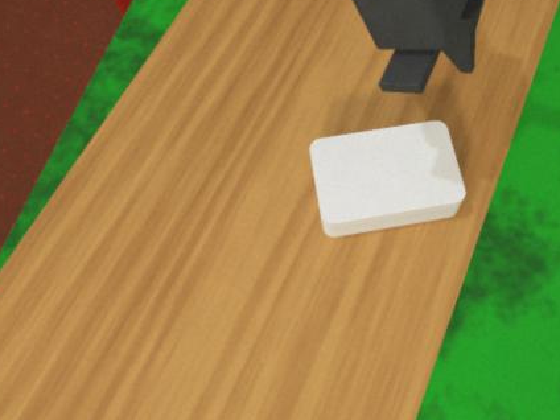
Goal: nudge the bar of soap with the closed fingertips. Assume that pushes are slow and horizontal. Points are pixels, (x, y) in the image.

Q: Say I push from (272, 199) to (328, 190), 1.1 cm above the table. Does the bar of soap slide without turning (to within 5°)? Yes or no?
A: Yes

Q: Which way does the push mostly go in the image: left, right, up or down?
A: right
